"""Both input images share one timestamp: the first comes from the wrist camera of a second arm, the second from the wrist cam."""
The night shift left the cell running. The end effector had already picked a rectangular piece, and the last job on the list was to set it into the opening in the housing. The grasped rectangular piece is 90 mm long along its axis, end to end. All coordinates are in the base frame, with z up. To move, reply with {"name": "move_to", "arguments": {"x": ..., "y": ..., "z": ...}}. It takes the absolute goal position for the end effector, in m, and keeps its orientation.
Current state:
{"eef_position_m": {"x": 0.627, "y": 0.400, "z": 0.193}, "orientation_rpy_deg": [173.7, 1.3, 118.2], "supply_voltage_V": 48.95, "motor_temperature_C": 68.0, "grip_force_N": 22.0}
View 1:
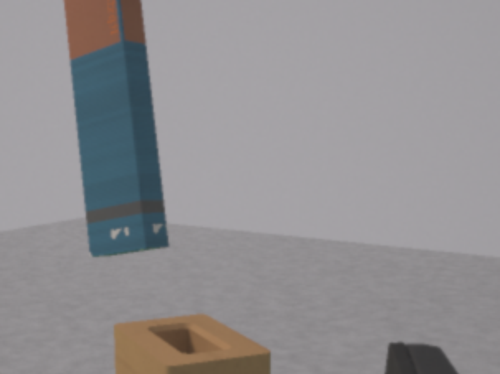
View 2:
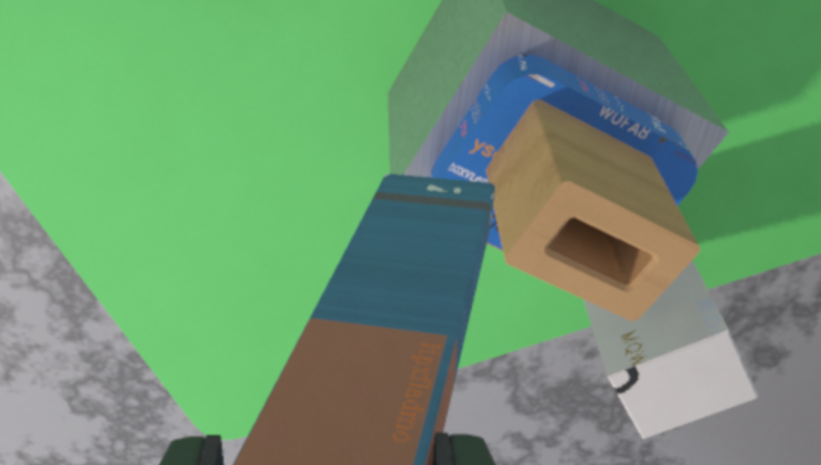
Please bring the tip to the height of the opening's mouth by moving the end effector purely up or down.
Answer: {"name": "move_to", "arguments": {"x": 0.627, "y": 0.400, "z": 0.182}}
